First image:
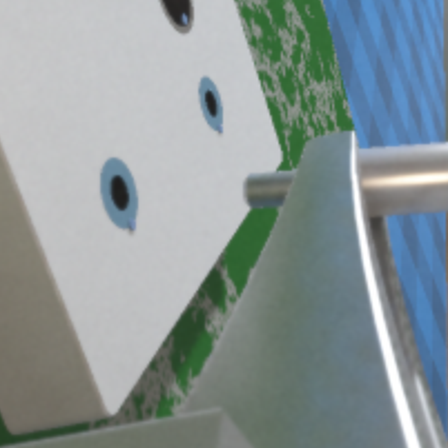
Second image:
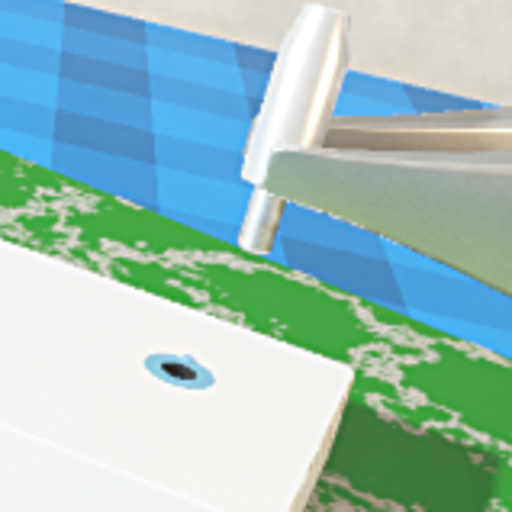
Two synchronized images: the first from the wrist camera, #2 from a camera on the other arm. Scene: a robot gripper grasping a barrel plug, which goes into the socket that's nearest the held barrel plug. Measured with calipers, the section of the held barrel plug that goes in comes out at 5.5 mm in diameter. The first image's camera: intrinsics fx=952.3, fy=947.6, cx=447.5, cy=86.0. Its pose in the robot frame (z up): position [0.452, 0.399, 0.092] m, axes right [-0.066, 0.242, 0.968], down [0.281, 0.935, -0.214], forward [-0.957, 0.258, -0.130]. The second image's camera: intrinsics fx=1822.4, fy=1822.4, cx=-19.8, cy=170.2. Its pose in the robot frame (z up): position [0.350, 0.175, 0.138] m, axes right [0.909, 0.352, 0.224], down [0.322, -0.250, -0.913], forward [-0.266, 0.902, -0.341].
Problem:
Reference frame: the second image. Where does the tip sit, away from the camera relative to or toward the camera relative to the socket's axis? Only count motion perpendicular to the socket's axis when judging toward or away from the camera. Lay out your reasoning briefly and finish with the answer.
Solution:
The second image: tip at (253, 250), socket at (179, 371)
The first image: tip at (246, 191), socket at (119, 193)
Let g be the gap along the axis, d the offset away from the second image's camera, and s the offset to the right in the second image
s ≈ 5.6 mm
In the second image it looks 21.4 mm out along the axis: 0.91 g + 0.41 d = 21.4
In the first image it looks 3.9 mm across the axis (down is positive): 0.91 d + 0.42 s = 3.9
Solving: g = 22.8 mm, d = 1.7 mm
Answer: Away
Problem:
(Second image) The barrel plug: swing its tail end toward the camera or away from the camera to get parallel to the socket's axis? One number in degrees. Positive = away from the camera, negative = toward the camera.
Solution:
-8
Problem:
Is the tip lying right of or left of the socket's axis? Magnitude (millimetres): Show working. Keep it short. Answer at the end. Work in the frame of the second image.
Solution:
Tip at (253, 250), socket at (179, 371)
Gap along the axis ≈ 22.8 mm
Pushed straight in, it lands at (214, 377)
Its miss has a component of 35.4 px right
Scale that way ≈ 6.28 px/mm
Offset = 35.4 / 6.28 = 5.6 mm
Answer: Right, 5.6 mm
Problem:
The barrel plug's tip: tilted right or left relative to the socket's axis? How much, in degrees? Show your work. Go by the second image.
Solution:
Tip at (253, 250)
30 mm back along its center line: (310, 67)
If it were straight, that would be at (307, 72)
The difference has a component of 1.7 px right
At about 6.65 px/mm, that's 1.7 / 6.65 = 0.3 mm
Its tail end leans asin(0.3 / 30) = 1° that way, so its tip points left
Answer: Left, 1 deg
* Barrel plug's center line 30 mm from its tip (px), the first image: (437, 177)
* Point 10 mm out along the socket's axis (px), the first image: (176, 180)
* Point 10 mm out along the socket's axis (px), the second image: (195, 316)
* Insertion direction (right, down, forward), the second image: [-0.22, 0.91, 0.34]
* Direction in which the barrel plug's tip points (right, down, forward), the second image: [-0.26, 0.94, 0.20]
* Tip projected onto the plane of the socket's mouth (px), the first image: (111, 219)
